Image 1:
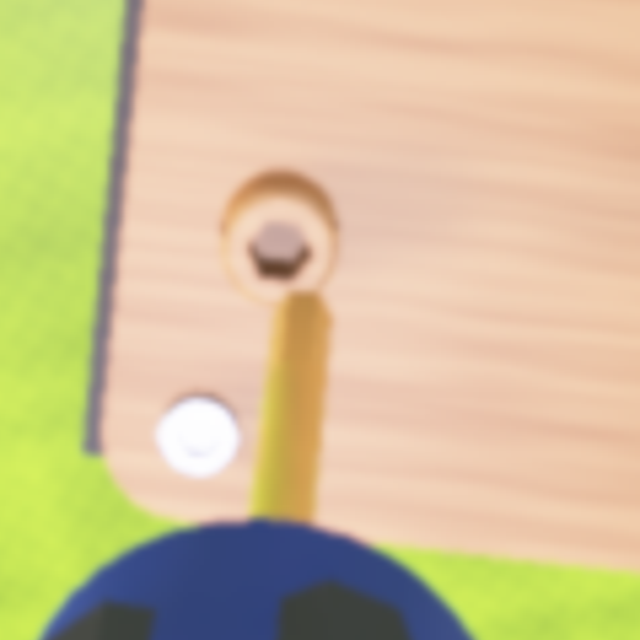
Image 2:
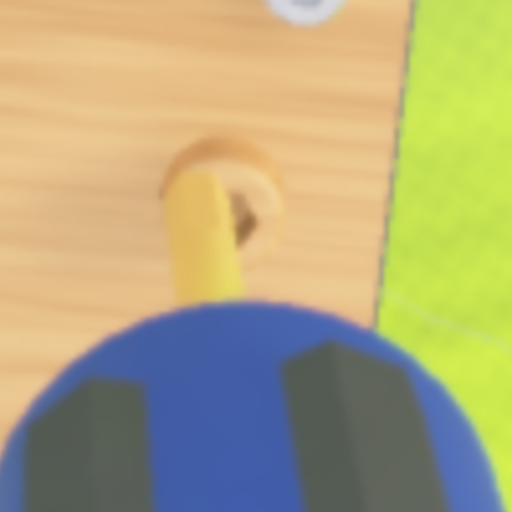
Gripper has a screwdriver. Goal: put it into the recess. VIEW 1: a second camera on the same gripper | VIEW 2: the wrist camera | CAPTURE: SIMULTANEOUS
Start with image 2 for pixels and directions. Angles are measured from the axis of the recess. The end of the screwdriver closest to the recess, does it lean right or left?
It leans left.
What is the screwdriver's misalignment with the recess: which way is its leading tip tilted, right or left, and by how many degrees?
Left, 3 degrees
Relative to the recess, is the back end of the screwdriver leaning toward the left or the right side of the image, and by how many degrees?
Toward the right side, 3 degrees
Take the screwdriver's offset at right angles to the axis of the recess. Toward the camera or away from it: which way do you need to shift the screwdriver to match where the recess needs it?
Away
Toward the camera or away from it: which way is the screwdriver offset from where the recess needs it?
Toward
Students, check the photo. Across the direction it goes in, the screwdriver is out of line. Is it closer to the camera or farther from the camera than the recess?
Closer
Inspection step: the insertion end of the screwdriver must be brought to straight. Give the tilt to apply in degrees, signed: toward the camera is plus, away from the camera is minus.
3°
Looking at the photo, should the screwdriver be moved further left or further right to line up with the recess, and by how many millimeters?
Further right, 1 mm
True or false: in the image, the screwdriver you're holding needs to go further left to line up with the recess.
False
